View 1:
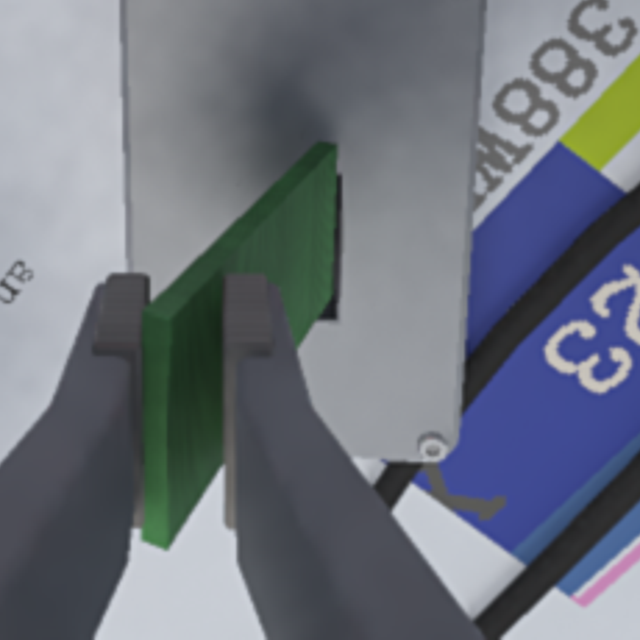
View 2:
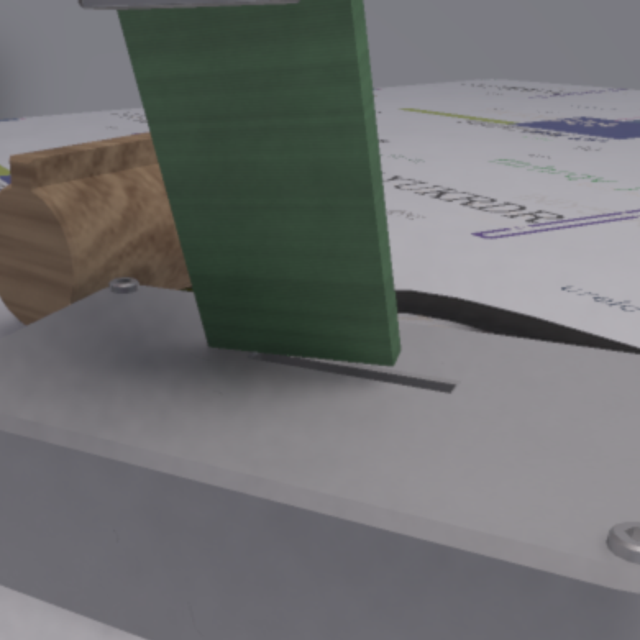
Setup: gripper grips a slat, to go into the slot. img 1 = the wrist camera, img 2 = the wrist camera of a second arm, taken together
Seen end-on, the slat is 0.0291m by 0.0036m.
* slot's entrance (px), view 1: [329, 249]
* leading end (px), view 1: [325, 218]
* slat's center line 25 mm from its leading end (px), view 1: [278, 278]
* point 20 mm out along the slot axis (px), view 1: [336, 312]
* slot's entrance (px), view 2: [348, 368]
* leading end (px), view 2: [300, 349]
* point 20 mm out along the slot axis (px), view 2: [358, 234]
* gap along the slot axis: 2.1 mm
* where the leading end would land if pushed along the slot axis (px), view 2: [299, 362]
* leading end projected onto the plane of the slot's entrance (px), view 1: [324, 213]
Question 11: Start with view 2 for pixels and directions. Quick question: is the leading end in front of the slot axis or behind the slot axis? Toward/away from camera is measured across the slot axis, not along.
behind
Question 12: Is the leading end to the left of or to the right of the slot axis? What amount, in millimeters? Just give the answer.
7.2 mm left
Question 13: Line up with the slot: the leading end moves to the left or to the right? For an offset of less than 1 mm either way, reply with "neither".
right
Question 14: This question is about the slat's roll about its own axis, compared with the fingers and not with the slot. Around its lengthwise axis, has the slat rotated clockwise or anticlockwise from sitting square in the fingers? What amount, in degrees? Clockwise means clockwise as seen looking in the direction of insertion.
1° clockwise
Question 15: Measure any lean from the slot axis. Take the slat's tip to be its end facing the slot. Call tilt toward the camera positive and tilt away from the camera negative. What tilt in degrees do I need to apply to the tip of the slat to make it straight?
+18°
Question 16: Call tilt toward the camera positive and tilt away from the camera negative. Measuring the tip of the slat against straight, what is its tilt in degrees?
-18°
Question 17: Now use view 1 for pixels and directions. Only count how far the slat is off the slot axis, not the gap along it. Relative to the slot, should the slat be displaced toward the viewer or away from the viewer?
Away from the viewer
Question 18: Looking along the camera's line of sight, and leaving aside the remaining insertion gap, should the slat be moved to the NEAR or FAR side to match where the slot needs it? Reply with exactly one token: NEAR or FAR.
FAR
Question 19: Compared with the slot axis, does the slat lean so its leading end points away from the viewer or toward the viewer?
away
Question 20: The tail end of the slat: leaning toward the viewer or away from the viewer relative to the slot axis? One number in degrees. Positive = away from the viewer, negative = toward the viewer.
-7
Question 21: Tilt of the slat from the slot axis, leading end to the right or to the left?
right
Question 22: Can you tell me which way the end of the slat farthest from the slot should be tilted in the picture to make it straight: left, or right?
Right
